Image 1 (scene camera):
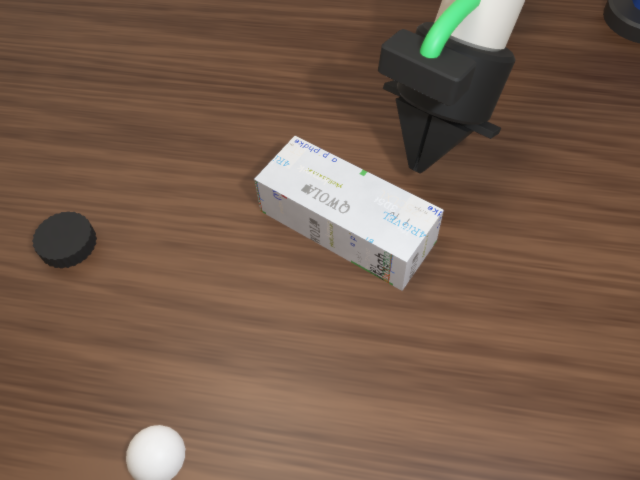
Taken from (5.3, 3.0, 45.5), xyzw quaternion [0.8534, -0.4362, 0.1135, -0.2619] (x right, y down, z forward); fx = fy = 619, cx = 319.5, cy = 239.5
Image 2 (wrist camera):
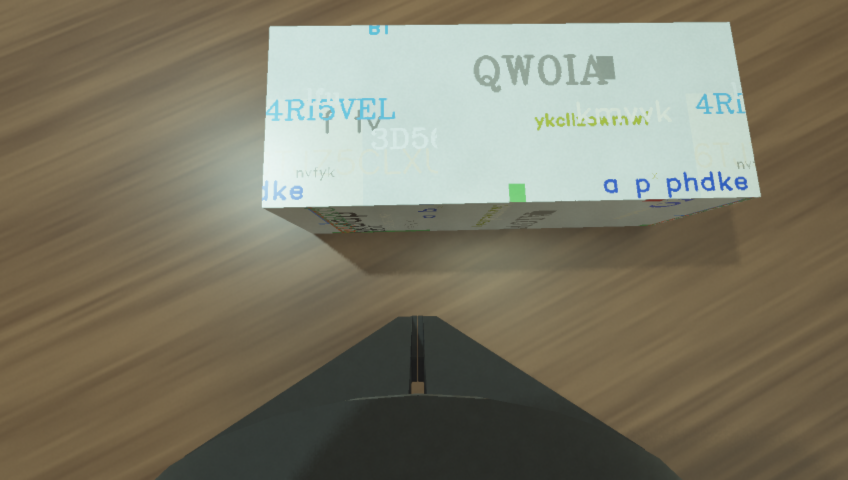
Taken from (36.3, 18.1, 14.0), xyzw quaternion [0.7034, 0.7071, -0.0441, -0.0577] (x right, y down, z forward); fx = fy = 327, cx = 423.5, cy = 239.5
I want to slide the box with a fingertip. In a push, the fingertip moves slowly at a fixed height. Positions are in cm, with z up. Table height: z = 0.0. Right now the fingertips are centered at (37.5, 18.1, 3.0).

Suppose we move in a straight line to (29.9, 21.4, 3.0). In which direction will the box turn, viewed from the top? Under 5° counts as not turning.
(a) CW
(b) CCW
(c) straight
c

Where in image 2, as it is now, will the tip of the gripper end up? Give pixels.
(510, 110)

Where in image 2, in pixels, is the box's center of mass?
(492, 142)

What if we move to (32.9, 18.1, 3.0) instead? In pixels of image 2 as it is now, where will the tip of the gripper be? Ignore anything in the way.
(418, 189)

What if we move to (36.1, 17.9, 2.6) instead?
(413, 280)

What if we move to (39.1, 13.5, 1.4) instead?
(292, 364)

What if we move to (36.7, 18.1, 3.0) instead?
(417, 300)
